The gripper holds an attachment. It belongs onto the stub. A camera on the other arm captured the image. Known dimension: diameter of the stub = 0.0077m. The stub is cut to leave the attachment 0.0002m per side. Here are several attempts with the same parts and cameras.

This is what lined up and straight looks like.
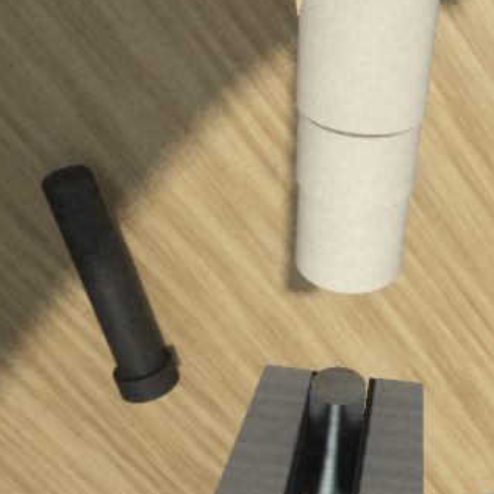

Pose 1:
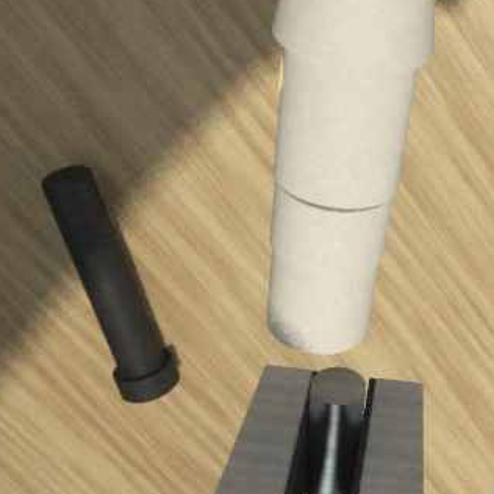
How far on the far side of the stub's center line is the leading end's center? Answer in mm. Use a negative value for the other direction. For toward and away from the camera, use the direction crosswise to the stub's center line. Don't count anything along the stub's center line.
-0.9
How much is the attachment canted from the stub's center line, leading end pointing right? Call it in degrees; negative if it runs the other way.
-3
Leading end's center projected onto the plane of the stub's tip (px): (313, 388)
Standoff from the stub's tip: 11.9 mm

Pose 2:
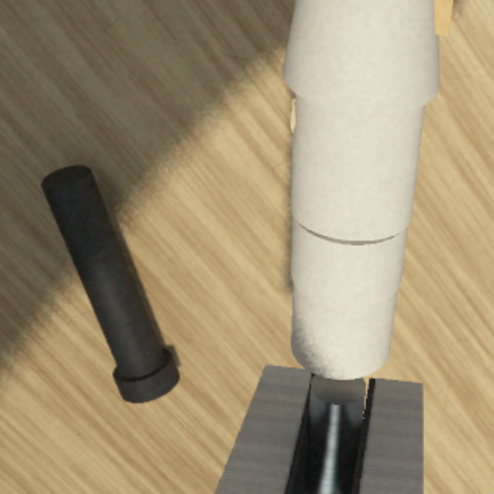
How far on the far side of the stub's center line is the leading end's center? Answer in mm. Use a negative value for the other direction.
0.1
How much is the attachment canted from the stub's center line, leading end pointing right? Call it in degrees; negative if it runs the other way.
0
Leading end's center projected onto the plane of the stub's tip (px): (337, 385)
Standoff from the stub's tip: 7.0 mm

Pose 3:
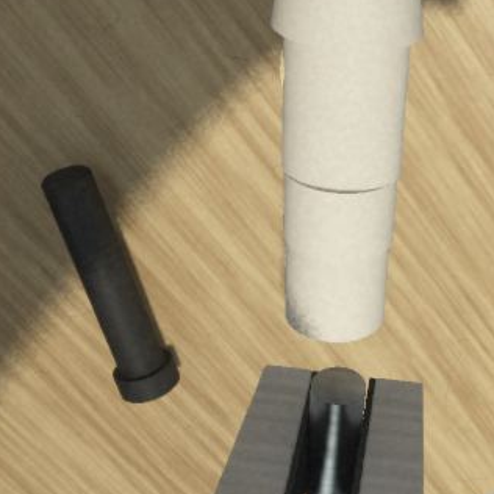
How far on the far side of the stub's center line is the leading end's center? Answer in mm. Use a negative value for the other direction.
3.4
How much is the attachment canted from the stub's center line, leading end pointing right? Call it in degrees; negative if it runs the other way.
1
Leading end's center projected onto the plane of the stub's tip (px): (330, 368)
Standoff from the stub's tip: 9.7 mm

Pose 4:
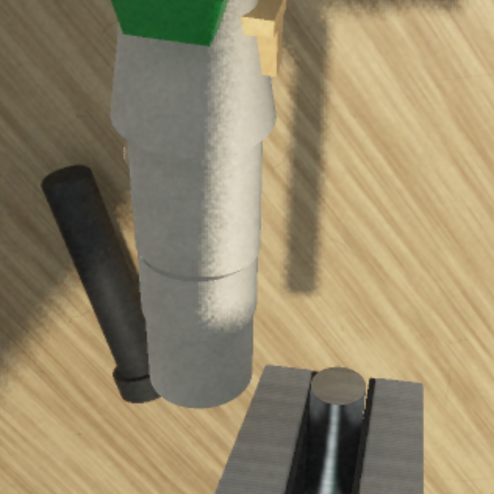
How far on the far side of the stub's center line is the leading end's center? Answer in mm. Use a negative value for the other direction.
-0.8
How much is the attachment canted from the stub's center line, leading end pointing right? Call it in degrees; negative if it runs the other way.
0
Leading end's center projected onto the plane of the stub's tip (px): (202, 388)
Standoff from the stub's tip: 2.7 mm

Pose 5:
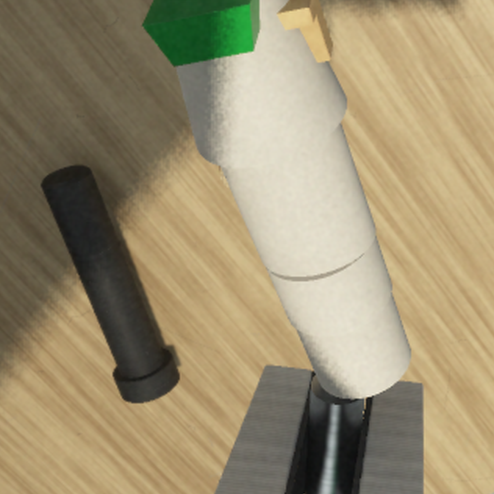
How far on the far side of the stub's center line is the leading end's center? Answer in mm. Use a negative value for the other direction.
0.6
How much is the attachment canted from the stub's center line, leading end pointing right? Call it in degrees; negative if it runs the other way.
19
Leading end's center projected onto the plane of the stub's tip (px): (362, 384)
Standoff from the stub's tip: 4.0 mm

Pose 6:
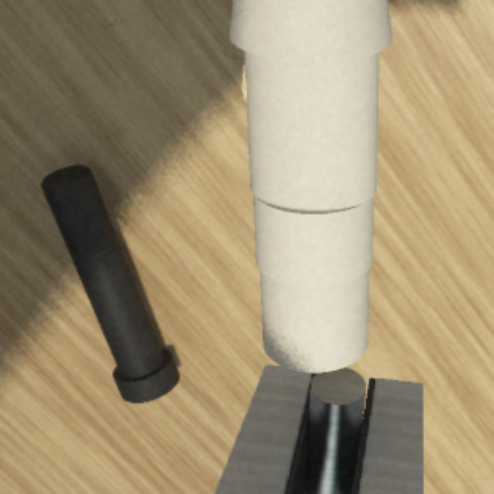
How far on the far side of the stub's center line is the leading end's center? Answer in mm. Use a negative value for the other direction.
-4.7
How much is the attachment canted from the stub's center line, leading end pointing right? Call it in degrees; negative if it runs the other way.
4
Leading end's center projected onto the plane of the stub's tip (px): (312, 407)
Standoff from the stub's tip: 11.5 mm
